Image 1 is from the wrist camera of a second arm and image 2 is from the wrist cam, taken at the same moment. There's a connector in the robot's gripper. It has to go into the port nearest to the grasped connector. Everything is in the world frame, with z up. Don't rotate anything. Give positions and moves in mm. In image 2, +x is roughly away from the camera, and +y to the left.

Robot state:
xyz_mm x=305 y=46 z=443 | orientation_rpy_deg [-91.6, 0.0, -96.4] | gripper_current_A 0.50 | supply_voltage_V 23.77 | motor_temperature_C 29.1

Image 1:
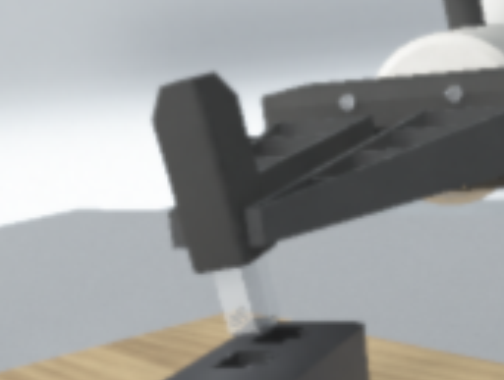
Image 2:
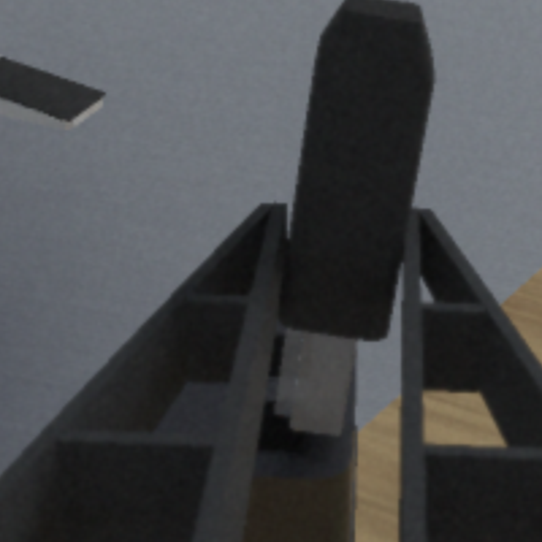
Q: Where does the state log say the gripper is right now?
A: x=305 y=46 z=443
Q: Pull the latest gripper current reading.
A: 0.50 A
